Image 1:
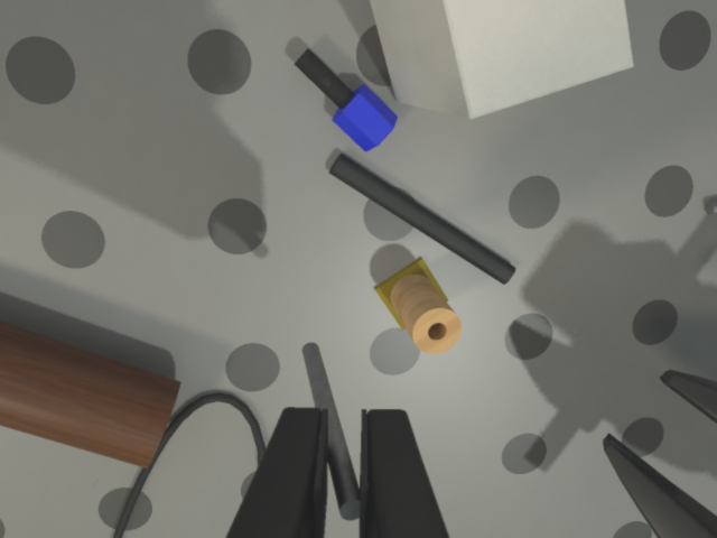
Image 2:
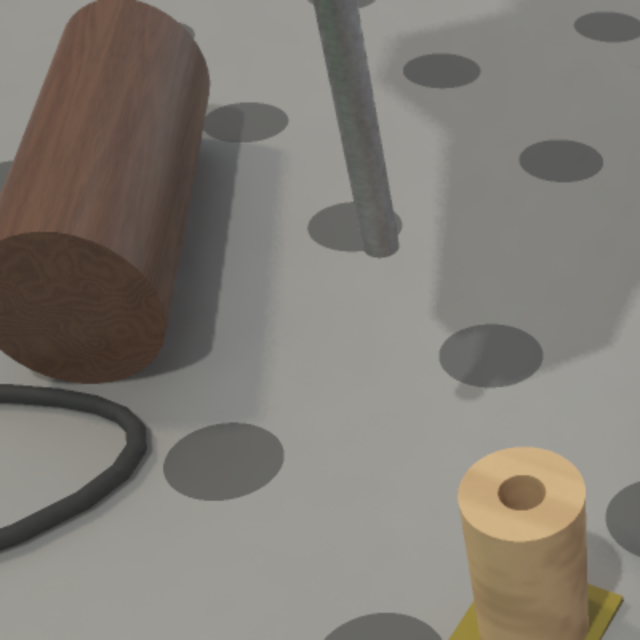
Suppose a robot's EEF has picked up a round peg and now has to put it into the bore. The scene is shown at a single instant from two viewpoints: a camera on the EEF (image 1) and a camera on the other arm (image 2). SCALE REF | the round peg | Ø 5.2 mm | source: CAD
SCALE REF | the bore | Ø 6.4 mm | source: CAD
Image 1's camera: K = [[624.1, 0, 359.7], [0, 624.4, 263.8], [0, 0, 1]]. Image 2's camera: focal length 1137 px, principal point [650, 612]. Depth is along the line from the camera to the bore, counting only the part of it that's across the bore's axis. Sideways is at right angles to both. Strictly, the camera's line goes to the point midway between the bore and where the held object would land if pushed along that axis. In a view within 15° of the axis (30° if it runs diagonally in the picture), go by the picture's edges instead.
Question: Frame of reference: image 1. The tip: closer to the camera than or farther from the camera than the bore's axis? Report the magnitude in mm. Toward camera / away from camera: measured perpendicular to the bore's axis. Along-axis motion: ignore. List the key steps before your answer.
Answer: Image 1: tip at [310, 349], bore at [437, 331]
Image 2: tip at [381, 246], bore at [521, 492]
Let g be the gap along the axis, d the offset away from image 1's camera, and s the offset to the right in image 1
s ≈ -38.3 mm
In image 1 it looks -16.4 mm out along the axis: 0.54 g + 0.83 d + 0.14 s = -16.4
In image 2 it looks 36.7 mm out along the axis: 0.68 g - 0.57 d - 0.46 s = 36.7
Solving: g = 10.9 mm, d = -20.4 mm
So: 20.4 mm closer
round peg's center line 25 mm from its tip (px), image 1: [322, 395]
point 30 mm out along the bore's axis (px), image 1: [469, 379]
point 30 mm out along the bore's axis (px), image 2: [505, 310]
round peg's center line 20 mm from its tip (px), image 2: [356, 116]
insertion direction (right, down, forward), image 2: [-0.03, 0.59, 0.80]
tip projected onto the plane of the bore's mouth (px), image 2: [392, 307]
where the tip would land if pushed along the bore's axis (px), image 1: [306, 333]

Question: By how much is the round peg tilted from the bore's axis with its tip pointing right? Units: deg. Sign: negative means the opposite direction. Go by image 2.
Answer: 0

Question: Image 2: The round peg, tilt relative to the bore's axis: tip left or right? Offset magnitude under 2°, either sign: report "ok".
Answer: ok
